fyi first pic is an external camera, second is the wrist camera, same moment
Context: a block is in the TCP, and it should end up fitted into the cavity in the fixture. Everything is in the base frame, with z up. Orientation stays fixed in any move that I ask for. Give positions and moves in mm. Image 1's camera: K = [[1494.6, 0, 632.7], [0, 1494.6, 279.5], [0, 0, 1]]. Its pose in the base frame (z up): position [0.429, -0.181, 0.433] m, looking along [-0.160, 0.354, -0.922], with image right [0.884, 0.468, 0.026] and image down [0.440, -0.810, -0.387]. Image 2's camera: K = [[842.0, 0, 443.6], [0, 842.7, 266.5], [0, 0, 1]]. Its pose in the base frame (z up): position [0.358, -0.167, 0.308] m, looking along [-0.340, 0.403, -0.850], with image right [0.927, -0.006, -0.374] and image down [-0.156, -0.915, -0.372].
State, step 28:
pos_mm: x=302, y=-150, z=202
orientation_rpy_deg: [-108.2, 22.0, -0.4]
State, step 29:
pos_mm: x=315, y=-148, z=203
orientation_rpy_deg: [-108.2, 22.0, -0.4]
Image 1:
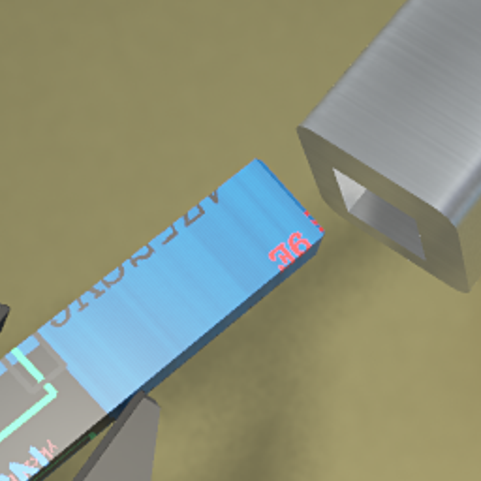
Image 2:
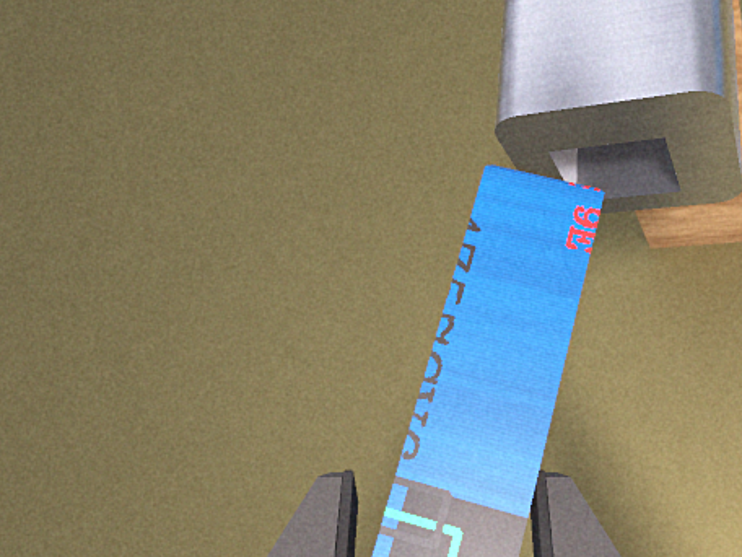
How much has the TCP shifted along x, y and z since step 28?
x=13, y=2, z=1

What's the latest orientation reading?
[-108.2, 22.0, -0.4]
